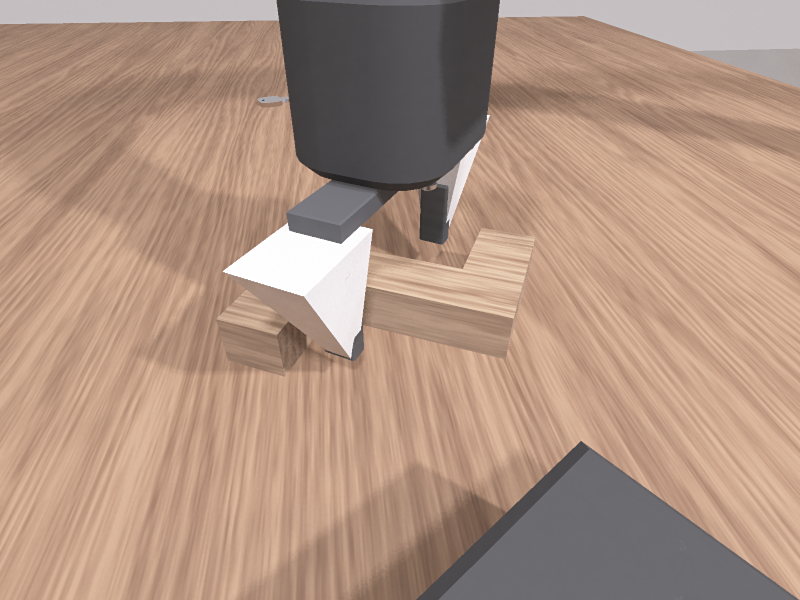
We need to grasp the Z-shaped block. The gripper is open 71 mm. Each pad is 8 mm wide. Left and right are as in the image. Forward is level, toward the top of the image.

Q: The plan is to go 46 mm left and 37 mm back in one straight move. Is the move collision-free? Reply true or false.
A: false
